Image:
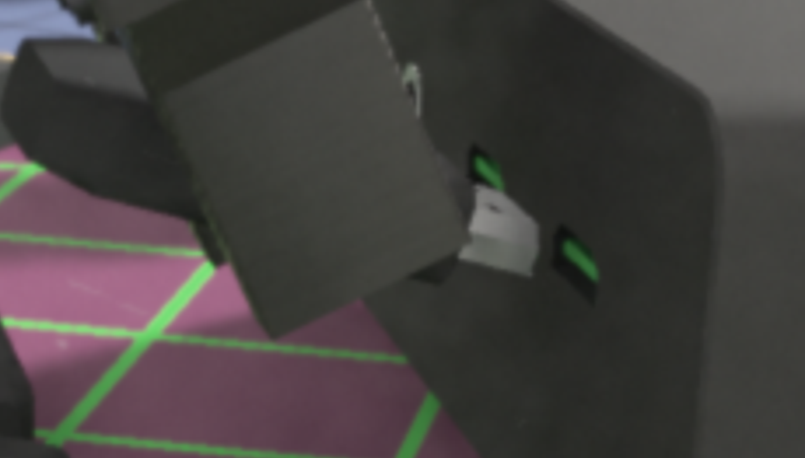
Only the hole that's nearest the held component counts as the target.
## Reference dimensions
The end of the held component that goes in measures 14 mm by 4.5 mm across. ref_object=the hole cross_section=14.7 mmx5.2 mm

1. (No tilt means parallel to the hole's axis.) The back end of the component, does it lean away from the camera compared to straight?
No
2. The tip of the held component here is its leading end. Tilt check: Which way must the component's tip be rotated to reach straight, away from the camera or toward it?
The tip must be rotated 10° toward the camera.
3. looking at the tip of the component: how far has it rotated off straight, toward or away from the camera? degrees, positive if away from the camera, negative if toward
+10°
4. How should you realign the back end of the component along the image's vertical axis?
Tilt it down
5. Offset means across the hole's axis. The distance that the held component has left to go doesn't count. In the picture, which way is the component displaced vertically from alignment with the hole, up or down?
Up
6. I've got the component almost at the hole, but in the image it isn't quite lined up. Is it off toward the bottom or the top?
top
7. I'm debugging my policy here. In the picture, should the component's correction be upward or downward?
Downward
